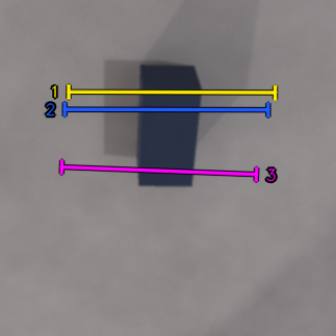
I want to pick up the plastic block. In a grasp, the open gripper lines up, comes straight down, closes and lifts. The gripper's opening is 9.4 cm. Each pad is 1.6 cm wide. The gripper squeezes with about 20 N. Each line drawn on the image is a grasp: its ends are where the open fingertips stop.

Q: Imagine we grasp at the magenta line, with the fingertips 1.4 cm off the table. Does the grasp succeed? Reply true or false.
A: true
